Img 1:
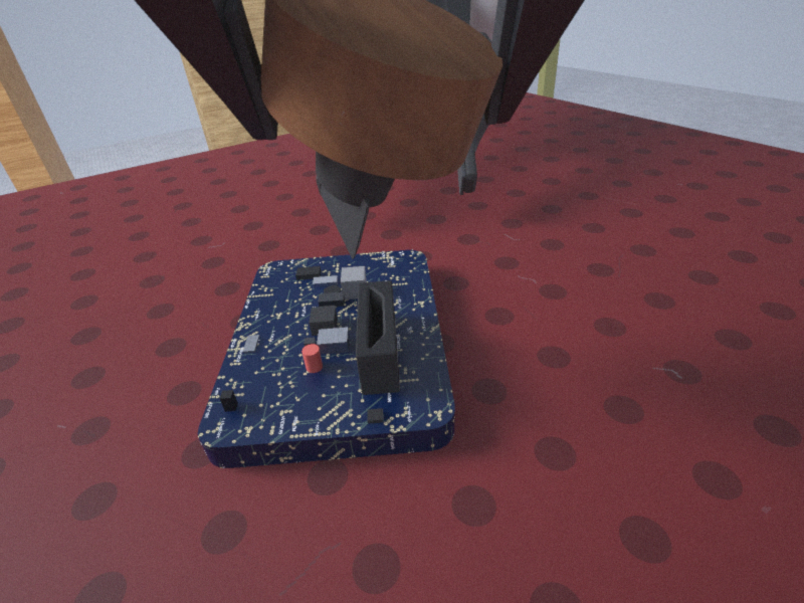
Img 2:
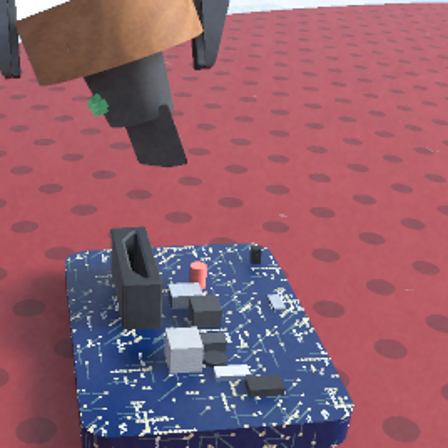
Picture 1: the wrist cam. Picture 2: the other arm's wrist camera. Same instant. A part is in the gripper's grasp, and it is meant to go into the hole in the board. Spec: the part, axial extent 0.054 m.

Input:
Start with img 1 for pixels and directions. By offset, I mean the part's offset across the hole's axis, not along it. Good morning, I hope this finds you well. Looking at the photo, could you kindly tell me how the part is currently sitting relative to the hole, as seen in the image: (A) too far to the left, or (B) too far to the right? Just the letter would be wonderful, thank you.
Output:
A
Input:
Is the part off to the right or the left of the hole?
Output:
It's off to the left.
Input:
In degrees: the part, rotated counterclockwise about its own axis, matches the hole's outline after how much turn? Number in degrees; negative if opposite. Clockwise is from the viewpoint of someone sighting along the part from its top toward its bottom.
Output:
-21
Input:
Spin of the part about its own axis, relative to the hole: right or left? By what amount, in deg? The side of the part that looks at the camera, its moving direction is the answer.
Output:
21° right
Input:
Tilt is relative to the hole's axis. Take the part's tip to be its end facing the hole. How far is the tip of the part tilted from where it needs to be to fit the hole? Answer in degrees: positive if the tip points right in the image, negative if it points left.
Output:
-17°
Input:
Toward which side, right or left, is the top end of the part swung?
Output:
right
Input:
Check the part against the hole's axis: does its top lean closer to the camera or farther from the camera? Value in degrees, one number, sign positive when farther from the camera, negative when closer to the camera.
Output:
-12
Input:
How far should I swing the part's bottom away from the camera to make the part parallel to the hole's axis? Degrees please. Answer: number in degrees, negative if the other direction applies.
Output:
-12
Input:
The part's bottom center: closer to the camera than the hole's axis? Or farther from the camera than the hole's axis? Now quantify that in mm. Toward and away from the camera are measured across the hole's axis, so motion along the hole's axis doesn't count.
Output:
2.6 mm farther
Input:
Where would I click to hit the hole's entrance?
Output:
(375, 314)
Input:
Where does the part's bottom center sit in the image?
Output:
(341, 224)
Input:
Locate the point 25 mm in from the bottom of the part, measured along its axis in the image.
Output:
(359, 144)
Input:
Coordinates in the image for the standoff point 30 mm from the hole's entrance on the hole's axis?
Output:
(365, 229)
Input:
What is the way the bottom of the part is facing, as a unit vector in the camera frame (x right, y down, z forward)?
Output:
[-0.26, 0.68, 0.68]
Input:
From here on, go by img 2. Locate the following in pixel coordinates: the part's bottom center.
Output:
(158, 163)
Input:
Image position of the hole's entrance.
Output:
(135, 253)
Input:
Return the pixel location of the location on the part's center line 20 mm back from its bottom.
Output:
(135, 100)
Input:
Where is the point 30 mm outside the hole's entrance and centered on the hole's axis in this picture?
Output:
(135, 164)
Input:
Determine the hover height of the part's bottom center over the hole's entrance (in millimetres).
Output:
31.0
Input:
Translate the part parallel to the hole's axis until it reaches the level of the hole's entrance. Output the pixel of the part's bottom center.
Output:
(156, 255)
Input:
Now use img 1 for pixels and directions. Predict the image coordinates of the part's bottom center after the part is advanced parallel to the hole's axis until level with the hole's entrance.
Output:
(354, 312)
